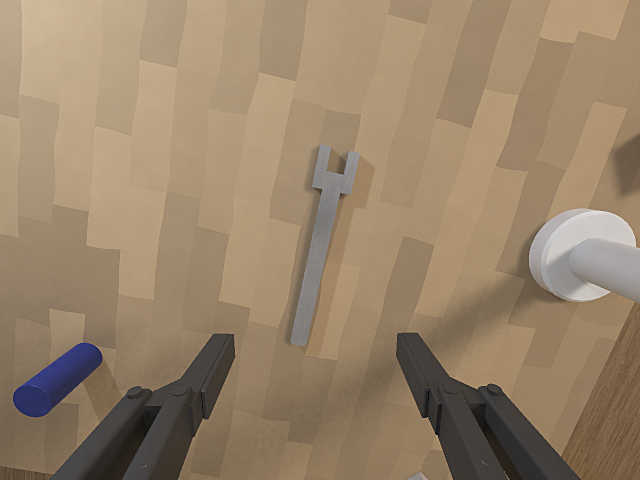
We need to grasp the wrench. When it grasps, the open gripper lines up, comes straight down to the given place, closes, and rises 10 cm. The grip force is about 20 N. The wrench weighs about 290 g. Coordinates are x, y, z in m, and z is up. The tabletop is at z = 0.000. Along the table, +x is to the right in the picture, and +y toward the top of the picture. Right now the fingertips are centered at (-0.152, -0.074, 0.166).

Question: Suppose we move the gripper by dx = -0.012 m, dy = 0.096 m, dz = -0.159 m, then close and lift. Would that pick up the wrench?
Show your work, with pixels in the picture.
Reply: Open fingertips: (259, 151) and (344, 152)
Their height above the table: 0.007 m
Way in: a finger hits the wrench at (347, 158).
Answer: No.

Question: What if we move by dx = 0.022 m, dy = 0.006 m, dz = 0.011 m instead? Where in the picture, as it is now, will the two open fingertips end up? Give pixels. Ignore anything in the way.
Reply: (279, 346) and (454, 345)
